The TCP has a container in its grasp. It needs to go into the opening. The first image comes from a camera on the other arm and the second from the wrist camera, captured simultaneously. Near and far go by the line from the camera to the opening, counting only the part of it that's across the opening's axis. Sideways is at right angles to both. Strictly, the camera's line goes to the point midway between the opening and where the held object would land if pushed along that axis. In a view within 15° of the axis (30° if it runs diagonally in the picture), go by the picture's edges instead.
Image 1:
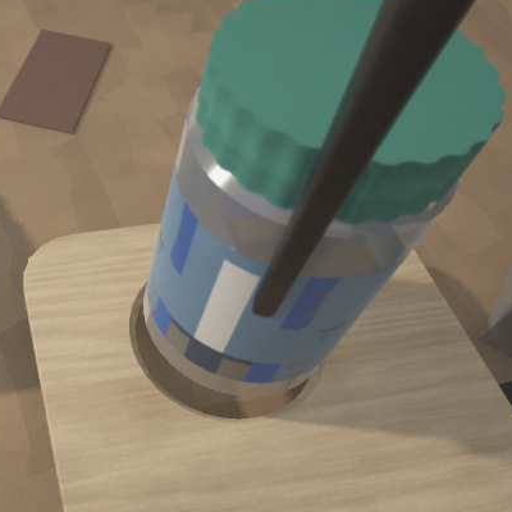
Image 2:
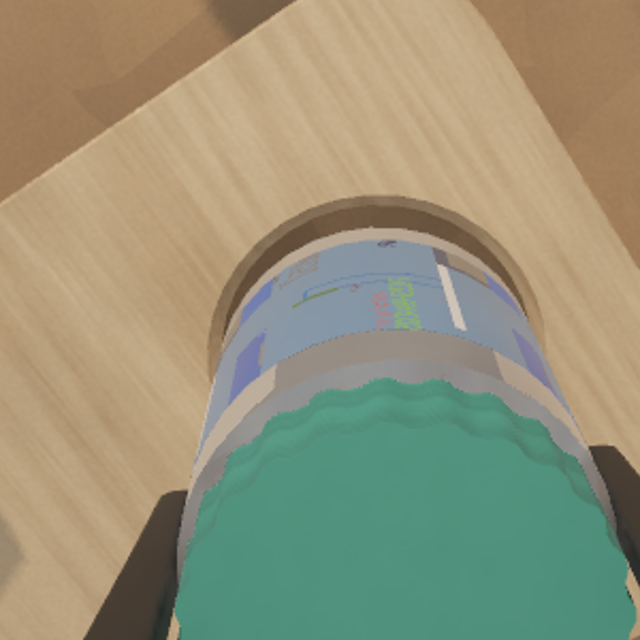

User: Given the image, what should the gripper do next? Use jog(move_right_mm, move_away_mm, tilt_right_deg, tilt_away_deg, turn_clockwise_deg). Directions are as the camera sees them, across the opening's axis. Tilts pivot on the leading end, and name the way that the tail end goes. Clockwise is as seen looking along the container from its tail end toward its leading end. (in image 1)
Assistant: jog(0.0, 0.1, 0, 0, 0)
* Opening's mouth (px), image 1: [226, 332]
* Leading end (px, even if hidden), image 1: [233, 317]
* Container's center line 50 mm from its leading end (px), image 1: [304, 170]
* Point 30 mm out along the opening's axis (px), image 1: [259, 263]
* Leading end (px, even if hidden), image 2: [378, 379]
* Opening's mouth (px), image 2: [377, 361]
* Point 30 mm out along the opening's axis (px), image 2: [385, 437]
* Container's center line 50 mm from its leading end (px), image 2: [395, 533]
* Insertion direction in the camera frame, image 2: [-0.04, -0.32, 0.95]
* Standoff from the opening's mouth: 7.9 mm
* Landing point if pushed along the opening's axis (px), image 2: [376, 361]
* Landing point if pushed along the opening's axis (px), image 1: [226, 333]
